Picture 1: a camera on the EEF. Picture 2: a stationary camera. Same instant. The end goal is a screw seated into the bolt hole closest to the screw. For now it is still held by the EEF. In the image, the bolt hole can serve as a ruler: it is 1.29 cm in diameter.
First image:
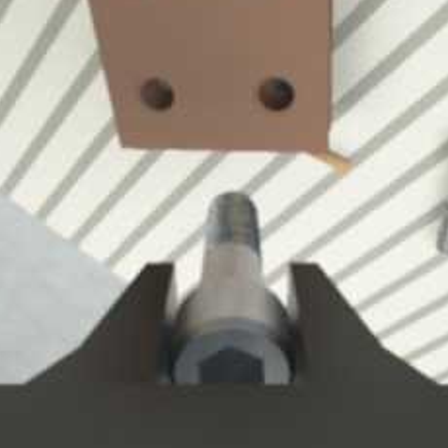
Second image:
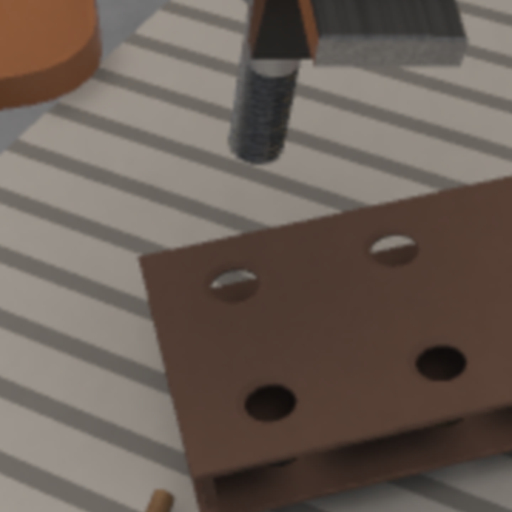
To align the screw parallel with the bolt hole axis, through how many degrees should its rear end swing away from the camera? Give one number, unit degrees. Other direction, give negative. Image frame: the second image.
10.7

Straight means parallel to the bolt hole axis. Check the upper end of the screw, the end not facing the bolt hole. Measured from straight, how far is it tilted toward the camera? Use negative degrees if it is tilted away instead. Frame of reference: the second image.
10.7°

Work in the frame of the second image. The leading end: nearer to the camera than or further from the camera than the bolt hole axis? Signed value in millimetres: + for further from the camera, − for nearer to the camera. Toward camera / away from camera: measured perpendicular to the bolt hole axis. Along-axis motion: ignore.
0.5

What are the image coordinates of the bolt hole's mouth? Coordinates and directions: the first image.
[275, 95]

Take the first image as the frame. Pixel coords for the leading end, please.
[232, 213]

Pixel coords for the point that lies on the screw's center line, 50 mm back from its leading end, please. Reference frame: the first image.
[231, 353]

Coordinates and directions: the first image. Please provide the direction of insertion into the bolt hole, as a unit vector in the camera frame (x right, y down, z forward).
[0.19, -0.56, 0.81]

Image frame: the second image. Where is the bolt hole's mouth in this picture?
[270, 400]

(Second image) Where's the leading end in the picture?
[255, 145]

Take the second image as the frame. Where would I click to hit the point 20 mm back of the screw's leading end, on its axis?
[267, 75]

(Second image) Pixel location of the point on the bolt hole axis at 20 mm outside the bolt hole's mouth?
[260, 342]

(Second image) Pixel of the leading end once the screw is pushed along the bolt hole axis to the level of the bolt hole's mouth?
[292, 395]

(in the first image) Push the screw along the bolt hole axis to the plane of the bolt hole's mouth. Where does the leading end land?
[275, 81]
